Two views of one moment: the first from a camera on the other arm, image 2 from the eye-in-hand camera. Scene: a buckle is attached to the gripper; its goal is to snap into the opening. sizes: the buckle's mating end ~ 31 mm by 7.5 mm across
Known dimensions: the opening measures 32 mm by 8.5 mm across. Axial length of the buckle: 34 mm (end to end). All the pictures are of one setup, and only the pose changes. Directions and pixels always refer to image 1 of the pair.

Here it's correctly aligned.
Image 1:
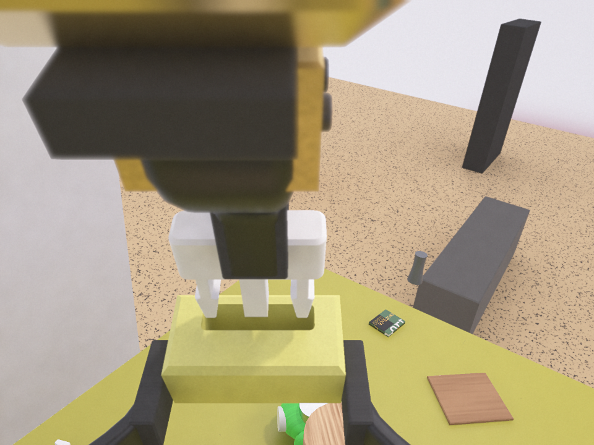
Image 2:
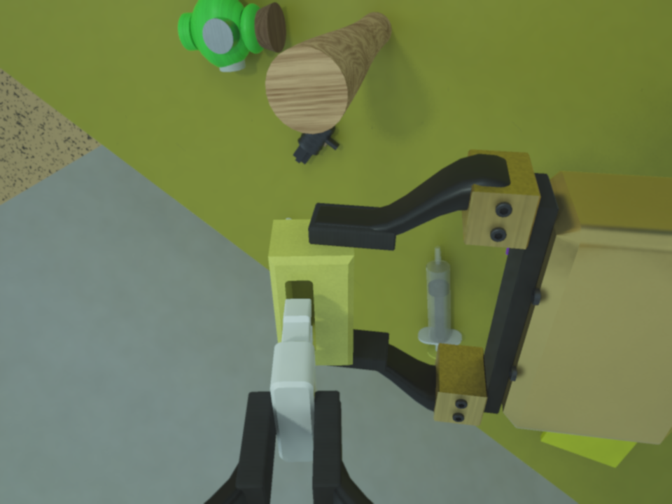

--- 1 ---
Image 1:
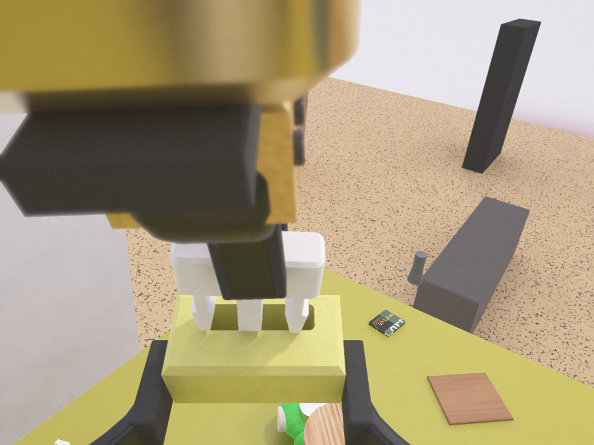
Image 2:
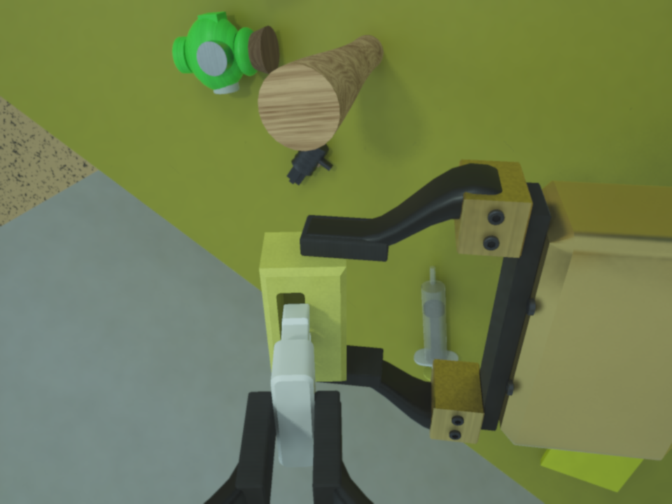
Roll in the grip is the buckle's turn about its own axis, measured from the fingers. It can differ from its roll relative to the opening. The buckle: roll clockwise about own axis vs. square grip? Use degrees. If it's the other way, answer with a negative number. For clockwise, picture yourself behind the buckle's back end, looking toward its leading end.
0

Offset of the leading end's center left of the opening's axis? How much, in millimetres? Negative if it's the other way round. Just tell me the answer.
2.2

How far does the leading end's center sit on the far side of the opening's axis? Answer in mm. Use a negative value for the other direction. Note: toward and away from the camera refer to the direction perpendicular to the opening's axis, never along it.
-1.3

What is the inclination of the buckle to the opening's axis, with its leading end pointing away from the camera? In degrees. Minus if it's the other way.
1
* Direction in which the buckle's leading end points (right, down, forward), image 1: [-0.06, 0.66, 0.75]

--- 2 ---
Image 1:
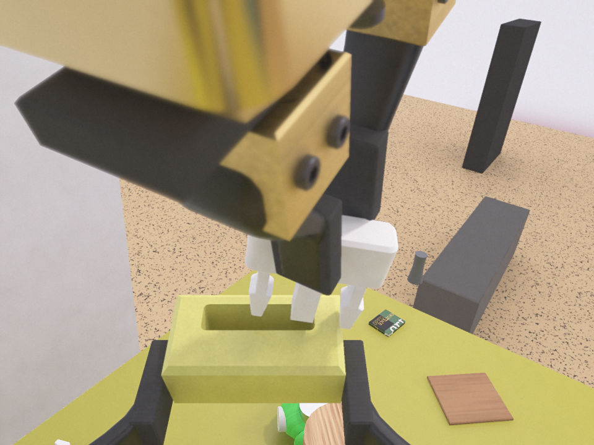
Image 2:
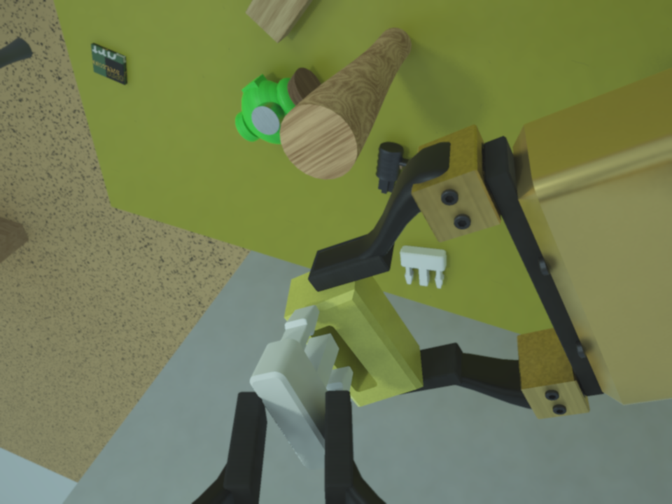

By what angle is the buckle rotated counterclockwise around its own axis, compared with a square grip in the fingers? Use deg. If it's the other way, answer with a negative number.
25

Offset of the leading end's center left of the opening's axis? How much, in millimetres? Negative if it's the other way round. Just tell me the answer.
-12.4

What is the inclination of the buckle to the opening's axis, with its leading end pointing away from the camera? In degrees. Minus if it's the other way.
-5
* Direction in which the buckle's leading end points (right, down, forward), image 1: [-0.16, 0.73, 0.66]

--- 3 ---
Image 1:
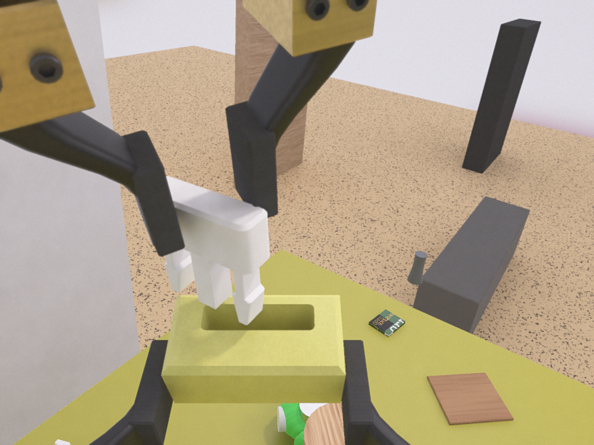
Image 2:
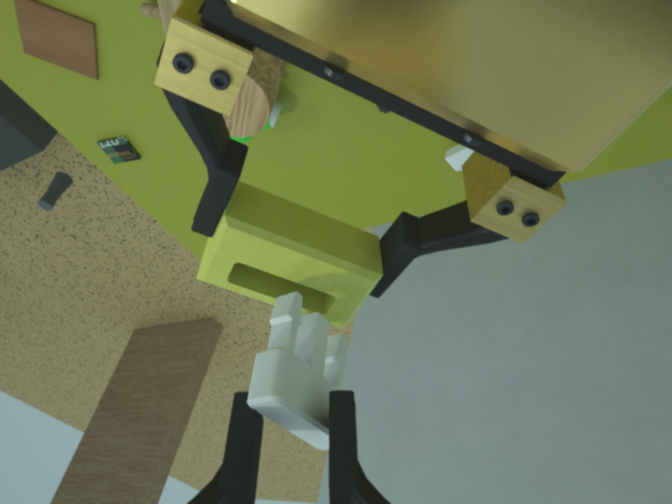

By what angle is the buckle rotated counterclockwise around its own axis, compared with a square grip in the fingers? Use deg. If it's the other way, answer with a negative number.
31

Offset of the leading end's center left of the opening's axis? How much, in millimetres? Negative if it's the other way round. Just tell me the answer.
10.9

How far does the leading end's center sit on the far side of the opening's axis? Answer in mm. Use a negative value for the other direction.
7.0

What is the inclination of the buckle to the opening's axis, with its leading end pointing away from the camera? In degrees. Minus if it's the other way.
-13
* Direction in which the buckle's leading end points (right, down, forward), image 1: [0.02, 0.83, 0.56]

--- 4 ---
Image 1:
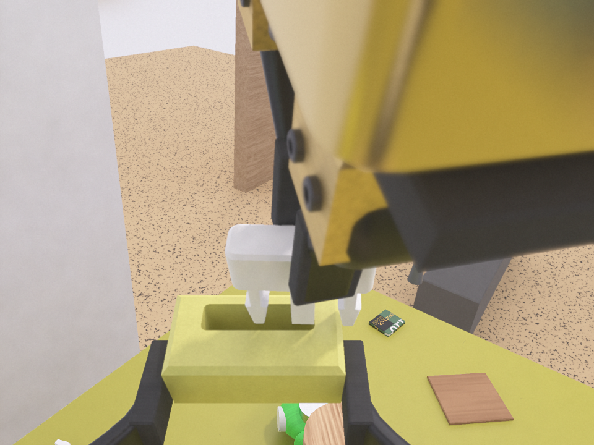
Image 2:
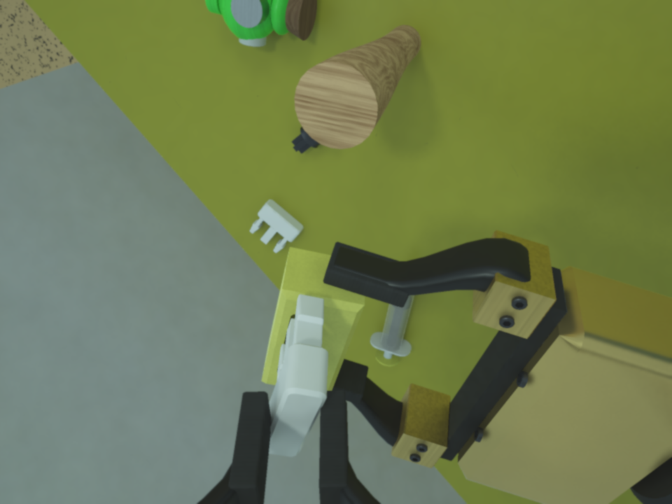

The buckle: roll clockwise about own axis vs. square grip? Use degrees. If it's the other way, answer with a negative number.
16

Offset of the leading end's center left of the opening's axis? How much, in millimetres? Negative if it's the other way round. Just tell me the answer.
-12.9

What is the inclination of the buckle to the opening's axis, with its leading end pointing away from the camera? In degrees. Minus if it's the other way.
2
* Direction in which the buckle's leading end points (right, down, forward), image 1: [0.03, 0.64, 0.77]
